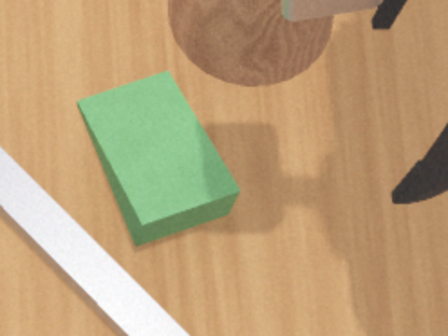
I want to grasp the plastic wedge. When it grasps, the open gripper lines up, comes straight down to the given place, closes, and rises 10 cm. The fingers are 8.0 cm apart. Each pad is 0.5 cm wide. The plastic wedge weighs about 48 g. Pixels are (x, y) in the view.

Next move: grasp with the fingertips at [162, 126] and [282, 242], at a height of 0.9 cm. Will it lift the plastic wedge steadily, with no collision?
No
